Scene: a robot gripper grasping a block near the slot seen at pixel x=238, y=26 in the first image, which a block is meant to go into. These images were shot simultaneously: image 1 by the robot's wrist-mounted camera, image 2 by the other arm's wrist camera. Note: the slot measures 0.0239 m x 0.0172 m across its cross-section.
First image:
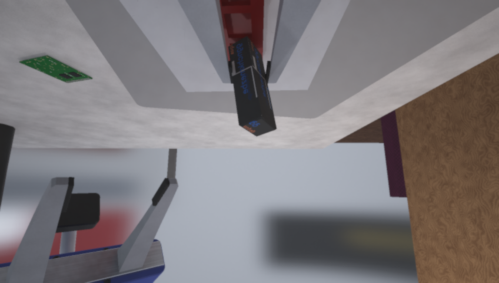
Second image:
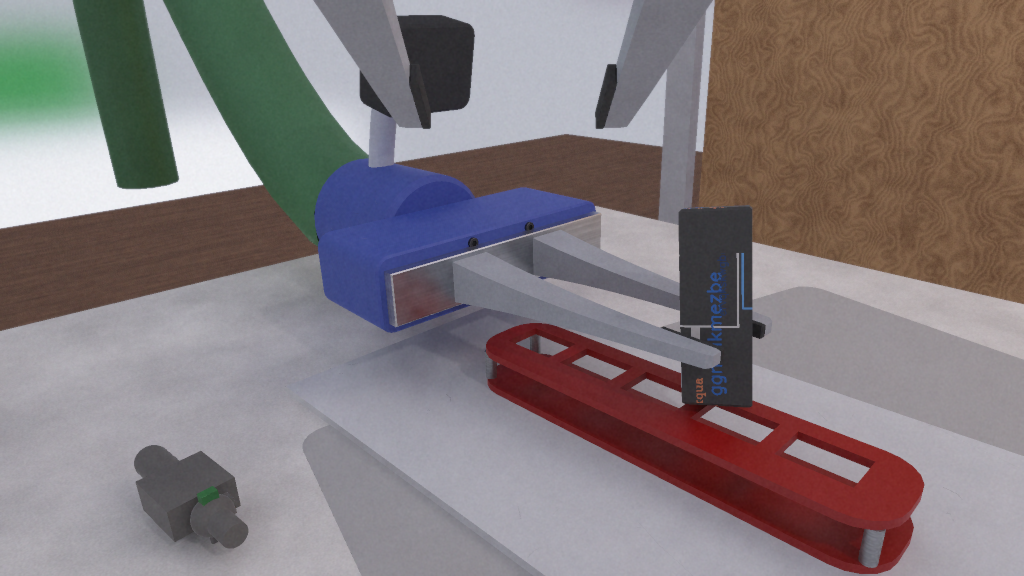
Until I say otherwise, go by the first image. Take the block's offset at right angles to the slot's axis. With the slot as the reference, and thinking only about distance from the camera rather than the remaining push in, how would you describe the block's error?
Further from the camera than the target

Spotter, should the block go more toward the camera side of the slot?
Yes

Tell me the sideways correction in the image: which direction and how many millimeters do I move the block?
Left, 5 mm

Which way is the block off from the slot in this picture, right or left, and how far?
Right, 5 mm

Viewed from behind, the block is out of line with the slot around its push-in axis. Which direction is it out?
Counterclockwise

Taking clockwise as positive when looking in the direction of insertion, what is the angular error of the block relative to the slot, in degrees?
-26°

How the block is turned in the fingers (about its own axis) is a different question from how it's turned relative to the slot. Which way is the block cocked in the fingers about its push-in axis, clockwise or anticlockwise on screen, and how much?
anticlockwise, 29°

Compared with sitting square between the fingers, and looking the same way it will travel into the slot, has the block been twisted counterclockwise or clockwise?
counterclockwise

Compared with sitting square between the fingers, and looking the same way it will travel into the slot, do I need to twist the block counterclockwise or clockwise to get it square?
clockwise

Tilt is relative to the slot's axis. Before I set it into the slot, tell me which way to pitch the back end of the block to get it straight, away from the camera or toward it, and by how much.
Away from the camera by 11°

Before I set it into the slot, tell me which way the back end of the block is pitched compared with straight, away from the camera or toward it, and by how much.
Toward the camera by 11°

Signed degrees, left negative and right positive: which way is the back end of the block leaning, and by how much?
+8°

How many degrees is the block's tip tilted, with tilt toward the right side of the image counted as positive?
-8°
